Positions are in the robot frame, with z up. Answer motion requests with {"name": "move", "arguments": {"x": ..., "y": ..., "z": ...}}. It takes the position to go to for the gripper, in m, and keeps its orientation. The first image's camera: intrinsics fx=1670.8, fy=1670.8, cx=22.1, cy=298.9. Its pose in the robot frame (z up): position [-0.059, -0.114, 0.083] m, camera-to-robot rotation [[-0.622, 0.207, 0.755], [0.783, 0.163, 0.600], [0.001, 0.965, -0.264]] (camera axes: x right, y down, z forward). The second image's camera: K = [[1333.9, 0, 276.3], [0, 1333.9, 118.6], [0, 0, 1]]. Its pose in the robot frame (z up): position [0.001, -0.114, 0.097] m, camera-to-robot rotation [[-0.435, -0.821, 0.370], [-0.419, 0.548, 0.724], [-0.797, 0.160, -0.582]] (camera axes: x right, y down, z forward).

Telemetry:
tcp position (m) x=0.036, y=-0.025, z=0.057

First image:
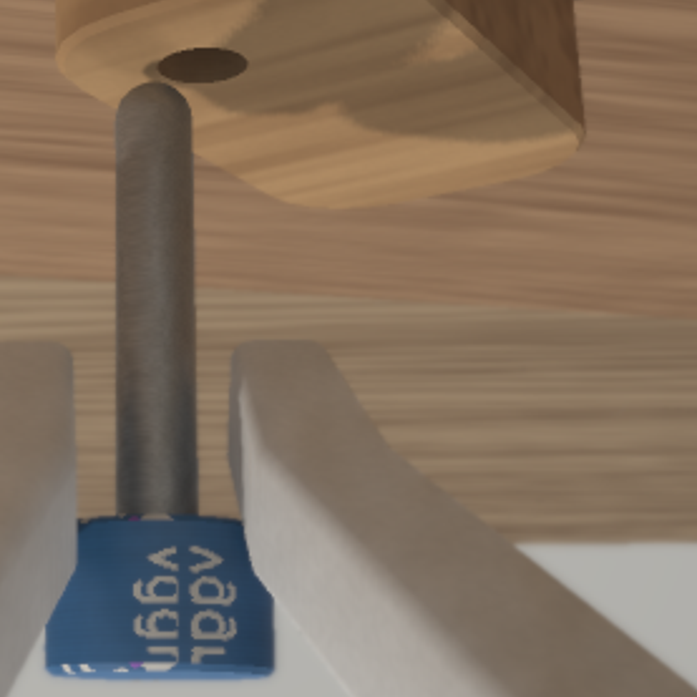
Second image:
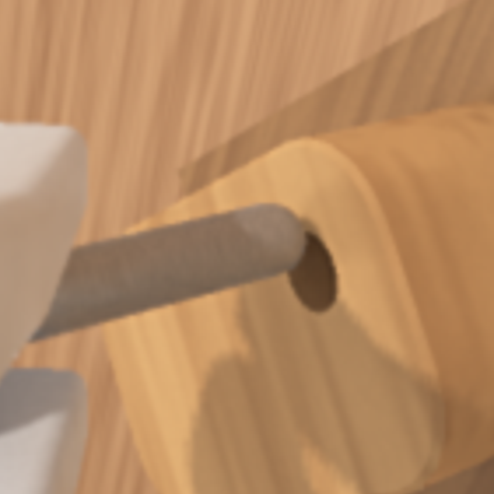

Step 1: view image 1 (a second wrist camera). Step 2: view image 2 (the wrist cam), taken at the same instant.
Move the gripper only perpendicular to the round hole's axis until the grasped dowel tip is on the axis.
{"name": "move", "arguments": {"x": 0.033, "y": -0.022, "z": 0.057}}
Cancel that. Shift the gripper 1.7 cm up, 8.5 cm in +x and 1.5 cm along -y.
{"name": "move", "arguments": {"x": 0.121, "y": -0.040, "z": 0.074}}
